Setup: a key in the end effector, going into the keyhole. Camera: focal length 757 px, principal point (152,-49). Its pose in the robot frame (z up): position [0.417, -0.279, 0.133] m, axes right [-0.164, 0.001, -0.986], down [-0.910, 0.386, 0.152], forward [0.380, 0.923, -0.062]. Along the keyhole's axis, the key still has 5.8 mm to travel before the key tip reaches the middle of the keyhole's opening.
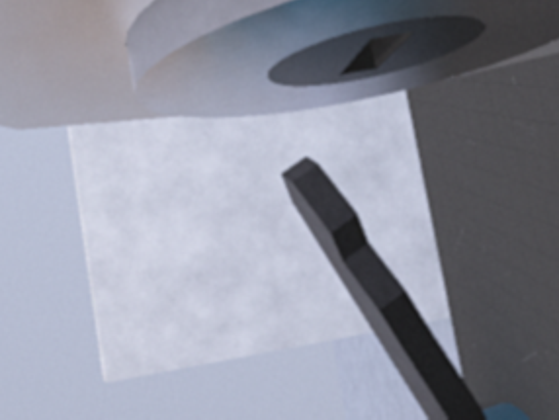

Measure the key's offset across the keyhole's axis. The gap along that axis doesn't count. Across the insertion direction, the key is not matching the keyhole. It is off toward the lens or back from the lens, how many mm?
Back from the lens, 1.0 mm.
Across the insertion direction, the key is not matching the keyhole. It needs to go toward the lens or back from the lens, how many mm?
Toward the lens, 1.0 mm.
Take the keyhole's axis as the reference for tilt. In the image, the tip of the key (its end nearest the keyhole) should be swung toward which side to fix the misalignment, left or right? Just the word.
right
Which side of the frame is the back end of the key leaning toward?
Right
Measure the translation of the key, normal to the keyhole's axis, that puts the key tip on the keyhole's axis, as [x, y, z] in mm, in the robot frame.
[0.1, -2.6, -5.8]
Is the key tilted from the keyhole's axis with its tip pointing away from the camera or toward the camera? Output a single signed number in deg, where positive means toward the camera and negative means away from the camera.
28
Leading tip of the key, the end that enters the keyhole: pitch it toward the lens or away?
Away
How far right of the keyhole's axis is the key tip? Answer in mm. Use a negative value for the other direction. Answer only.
-6.3
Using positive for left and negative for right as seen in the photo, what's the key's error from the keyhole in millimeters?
+6.3 mm
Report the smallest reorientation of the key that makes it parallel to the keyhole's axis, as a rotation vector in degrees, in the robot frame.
[-1, 24, 22]
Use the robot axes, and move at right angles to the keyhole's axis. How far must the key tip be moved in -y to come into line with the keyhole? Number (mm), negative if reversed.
2.6
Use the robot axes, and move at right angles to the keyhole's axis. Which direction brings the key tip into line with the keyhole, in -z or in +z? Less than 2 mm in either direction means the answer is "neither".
-z
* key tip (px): (299,168)
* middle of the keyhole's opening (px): (373,54)
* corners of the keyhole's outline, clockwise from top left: (370,37), (414,30), (376,68), (338,74)
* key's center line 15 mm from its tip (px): (423,367)
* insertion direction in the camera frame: [-0.16, -0.90, 0.40]
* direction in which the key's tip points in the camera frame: [-0.53, -0.85, -0.02]
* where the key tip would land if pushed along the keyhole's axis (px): (277,79)
